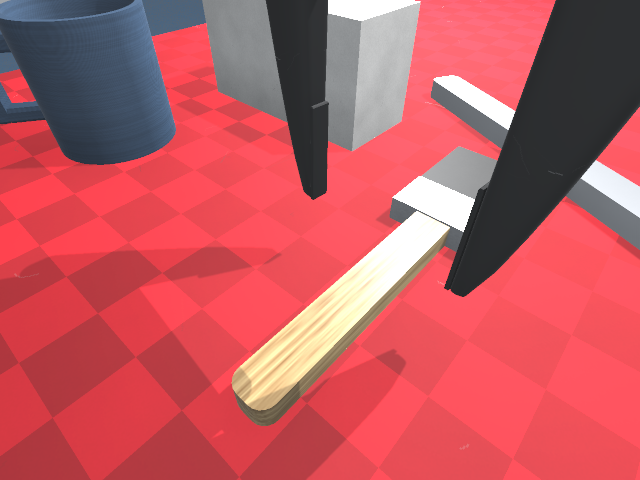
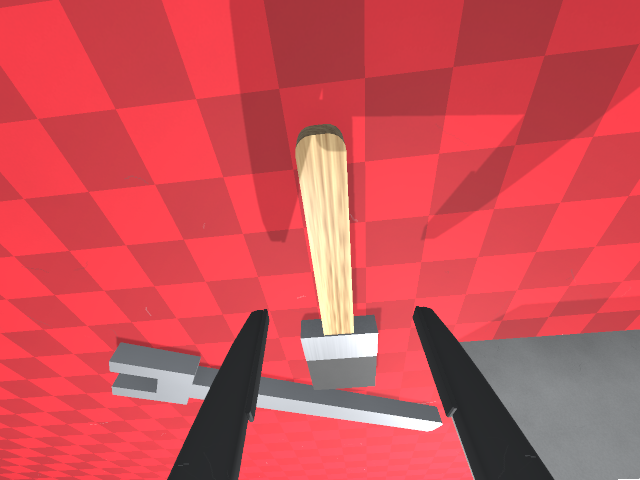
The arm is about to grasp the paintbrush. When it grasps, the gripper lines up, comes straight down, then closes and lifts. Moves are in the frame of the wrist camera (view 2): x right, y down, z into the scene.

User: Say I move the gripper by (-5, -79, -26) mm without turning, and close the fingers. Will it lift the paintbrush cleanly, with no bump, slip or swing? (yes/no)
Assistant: no

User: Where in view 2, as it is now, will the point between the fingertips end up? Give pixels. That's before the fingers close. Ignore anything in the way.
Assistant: (333, 104)

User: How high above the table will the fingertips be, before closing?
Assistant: 4 mm
